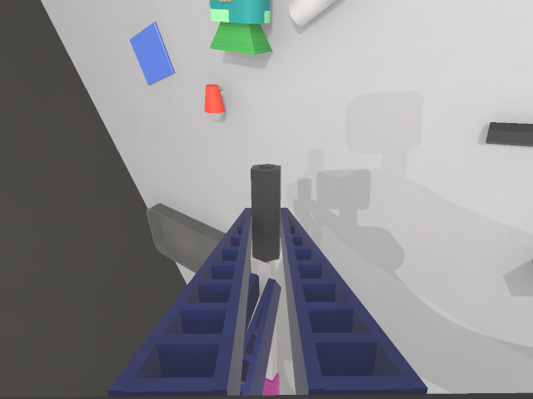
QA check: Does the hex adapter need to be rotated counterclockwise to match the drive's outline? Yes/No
No
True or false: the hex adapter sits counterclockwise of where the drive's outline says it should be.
True.
